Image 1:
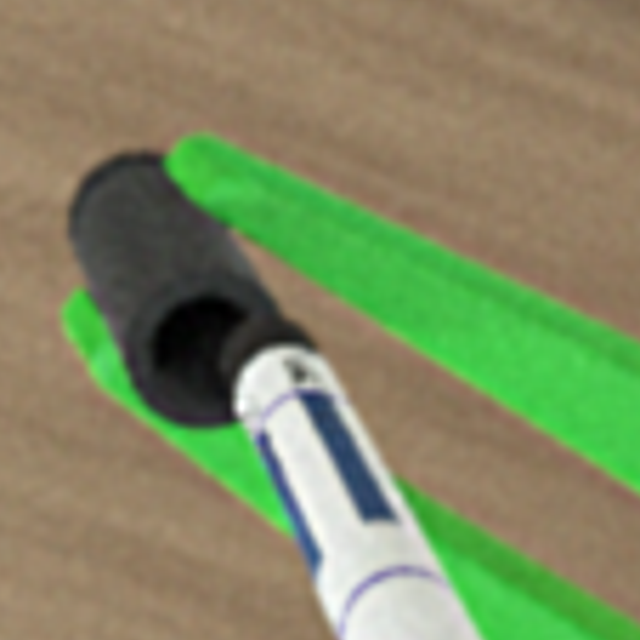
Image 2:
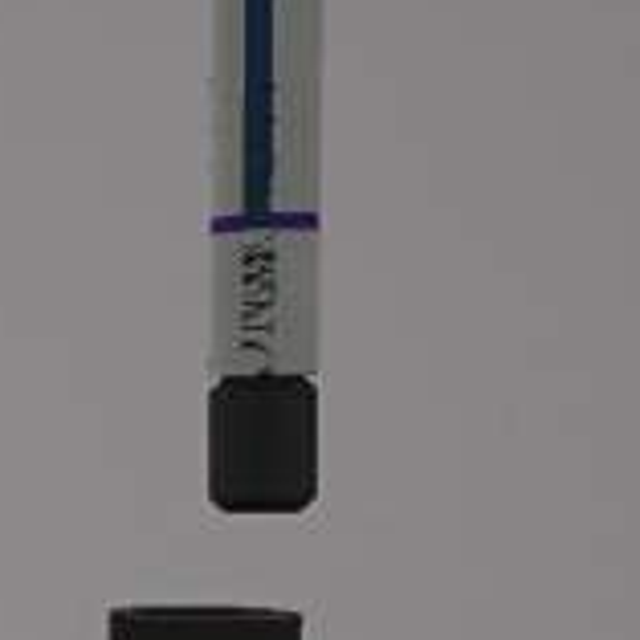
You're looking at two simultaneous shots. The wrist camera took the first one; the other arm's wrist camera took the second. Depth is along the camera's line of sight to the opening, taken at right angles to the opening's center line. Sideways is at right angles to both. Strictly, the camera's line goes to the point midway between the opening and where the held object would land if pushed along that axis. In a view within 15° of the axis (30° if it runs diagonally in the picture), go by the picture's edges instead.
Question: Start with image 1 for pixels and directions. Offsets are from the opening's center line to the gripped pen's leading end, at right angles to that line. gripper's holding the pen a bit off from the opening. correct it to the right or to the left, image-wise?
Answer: to the left
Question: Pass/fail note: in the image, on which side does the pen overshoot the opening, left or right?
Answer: Right
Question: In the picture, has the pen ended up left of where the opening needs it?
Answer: No
